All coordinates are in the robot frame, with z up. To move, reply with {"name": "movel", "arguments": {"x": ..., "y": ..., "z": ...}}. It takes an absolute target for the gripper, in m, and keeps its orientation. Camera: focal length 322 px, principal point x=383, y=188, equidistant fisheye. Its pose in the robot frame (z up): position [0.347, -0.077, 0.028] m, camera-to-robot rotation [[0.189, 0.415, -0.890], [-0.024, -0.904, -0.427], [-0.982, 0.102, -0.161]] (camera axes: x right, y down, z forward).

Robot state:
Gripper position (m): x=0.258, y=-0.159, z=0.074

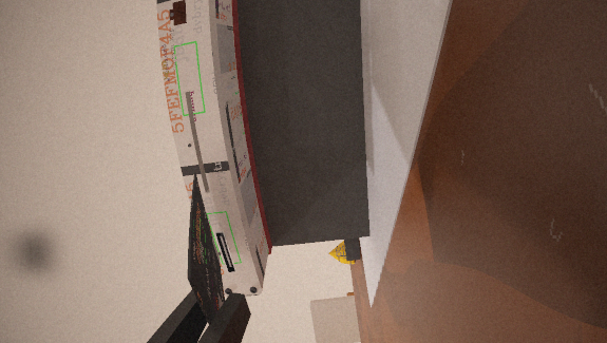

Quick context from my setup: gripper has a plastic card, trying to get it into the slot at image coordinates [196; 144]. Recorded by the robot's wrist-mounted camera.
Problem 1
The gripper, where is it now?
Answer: x=0.258, y=-0.159, z=0.074
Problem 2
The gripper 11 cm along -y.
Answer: {"name": "movel", "arguments": {"x": 0.258, "y": -0.269, "z": 0.074}}
